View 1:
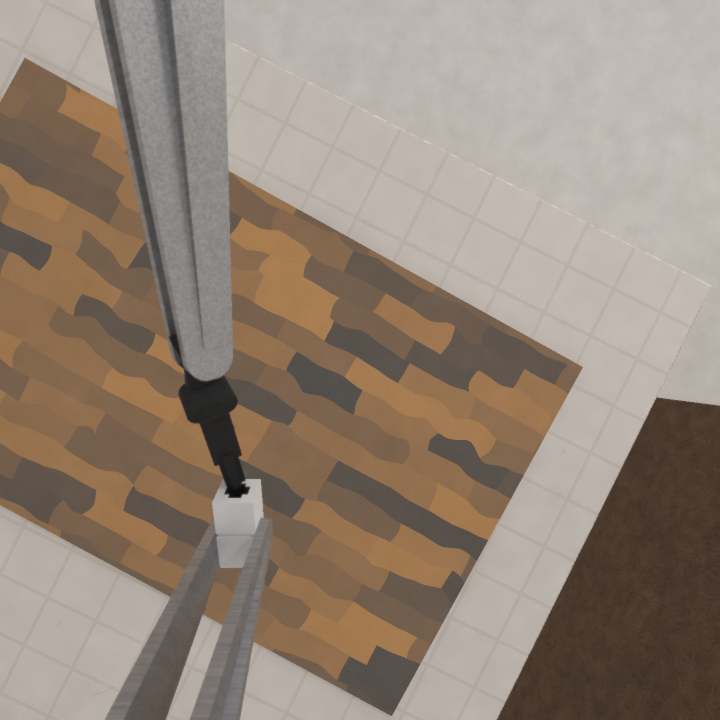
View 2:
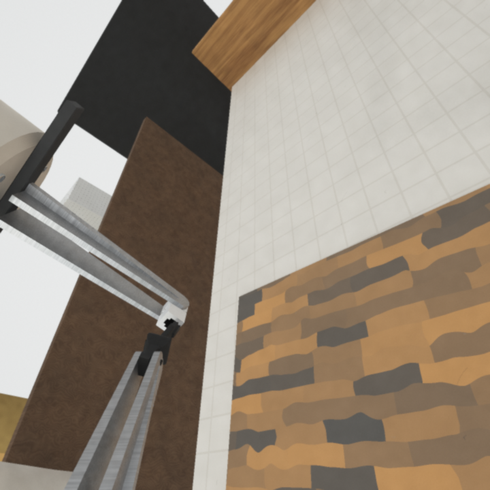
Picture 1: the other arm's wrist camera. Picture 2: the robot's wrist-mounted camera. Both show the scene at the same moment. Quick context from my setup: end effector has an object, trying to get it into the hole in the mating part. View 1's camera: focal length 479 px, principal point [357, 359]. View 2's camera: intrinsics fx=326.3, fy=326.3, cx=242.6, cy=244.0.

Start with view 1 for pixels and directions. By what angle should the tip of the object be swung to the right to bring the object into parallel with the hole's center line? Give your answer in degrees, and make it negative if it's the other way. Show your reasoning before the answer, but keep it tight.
Tip at [235, 481]
30 mm back along its center line: [209, 402]
If it were straight, that would be at [226, 389]
The difference has a component of 17.6 px to the left
At about 3.85 px/mm, that's 17.6 / 3.85 = 4.6 mm
Its rear end leans asin(4.6 / 30) = 9° that way, so its tip points to the right
Final answer: -9
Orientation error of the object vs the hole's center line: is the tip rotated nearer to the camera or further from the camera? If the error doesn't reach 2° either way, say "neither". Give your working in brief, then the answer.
If it were straight, the object would be seen about 57° from end-on
It's seen about 46° from end-on
Its rear end leans 57 - 46 = 11° nearer to the camera, so its tip points further from the camera
Final answer: further
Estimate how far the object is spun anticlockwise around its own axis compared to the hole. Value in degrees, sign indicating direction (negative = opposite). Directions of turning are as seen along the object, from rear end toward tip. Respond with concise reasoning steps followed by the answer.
Across its tip, its midline runs from [226, 485] to [244, 477]
Matched to the hole, that would run from [226, 482] to [244, 481]
So it's rolled about 28° anticlockwise
Final answer: +28
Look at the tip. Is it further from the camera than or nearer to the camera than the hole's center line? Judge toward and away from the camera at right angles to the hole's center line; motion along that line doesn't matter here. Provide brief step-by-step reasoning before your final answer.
View 1: tip at [235, 481], hole at [237, 490]
View 2: tip at [175, 326], hole at [170, 323]
Let g be the gap along the axis, d the offset away from view 1's camera, and s the offset to the right in view 1
s ≈ -0.3 mm
In view 1 it looks 2.6 mm out along the axis: 0.83 g + 0.56 d = 2.6
In view 2 it looks 3.3 mm across the axis (right is positive): 1.0 d - 0.08 s = 3.3
Solving: g = 0.9 mm, d = 3.3 mm
Final answer: further
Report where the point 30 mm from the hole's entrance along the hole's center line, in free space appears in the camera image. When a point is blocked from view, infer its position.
[227, 397]
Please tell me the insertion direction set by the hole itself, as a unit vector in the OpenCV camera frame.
[0.00, 0.94, 0.34]
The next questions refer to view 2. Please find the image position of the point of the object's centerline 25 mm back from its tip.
[161, 343]
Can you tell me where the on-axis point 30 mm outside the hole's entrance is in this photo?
[159, 356]
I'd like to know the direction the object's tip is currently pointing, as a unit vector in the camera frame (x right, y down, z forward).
[0.07, -0.09, 0.99]
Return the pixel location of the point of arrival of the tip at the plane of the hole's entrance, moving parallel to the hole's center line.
[175, 325]
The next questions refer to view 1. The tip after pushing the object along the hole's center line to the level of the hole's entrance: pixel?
[235, 484]
